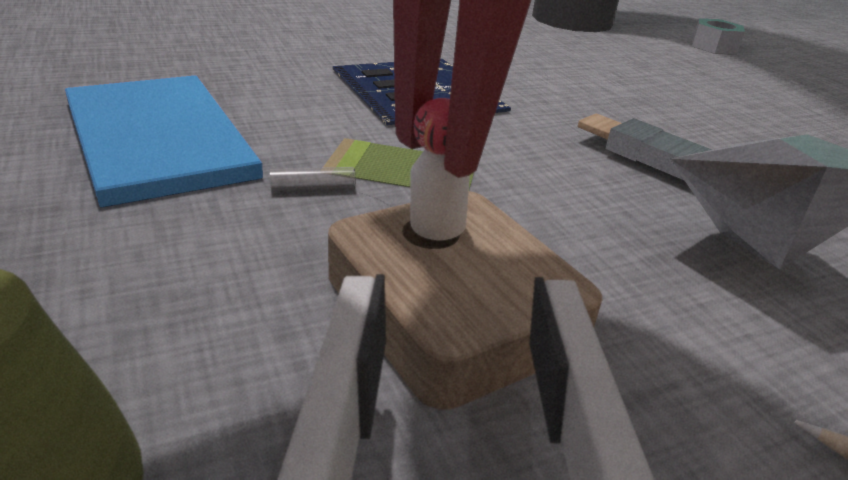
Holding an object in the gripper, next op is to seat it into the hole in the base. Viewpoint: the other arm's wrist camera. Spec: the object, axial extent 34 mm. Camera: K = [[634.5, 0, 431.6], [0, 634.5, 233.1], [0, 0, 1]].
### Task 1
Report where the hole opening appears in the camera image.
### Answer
(431, 232)
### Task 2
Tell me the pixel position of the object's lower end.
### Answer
(438, 224)
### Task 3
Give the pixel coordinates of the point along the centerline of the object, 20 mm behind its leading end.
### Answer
(440, 156)
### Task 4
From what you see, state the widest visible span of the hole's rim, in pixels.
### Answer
58
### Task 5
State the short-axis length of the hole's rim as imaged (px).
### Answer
31
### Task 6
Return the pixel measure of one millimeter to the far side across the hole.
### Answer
2.2
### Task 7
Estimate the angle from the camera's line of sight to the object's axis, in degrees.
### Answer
52
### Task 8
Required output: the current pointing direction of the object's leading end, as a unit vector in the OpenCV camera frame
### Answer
[-0.02, 0.78, 0.62]
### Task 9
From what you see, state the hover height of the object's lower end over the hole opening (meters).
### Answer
0.0009
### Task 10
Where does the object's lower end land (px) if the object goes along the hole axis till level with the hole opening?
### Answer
(438, 227)
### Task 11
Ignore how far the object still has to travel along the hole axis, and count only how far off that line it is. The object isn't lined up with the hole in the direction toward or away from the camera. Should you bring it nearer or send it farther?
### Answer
Nearer
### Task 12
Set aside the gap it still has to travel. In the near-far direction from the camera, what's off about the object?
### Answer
It's too far from the camera.
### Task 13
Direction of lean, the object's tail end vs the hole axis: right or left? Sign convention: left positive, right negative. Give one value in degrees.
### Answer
+3
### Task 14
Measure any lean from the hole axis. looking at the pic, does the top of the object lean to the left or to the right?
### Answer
left
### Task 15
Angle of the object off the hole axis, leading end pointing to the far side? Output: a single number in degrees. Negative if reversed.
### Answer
+6
